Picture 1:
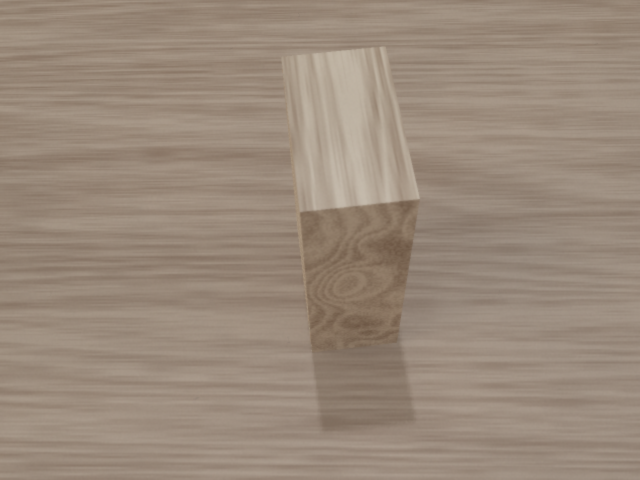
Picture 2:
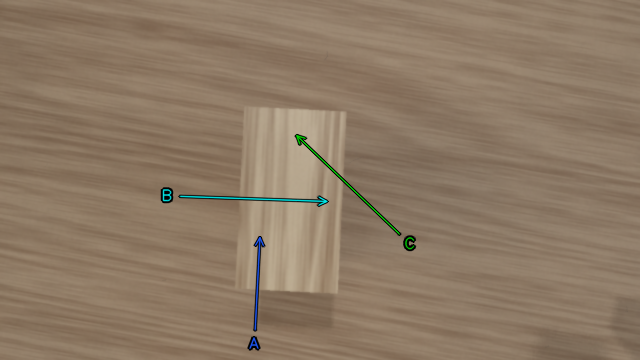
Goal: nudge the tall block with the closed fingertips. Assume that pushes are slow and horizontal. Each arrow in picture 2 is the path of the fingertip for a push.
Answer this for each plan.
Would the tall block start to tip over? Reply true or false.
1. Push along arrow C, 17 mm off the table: false
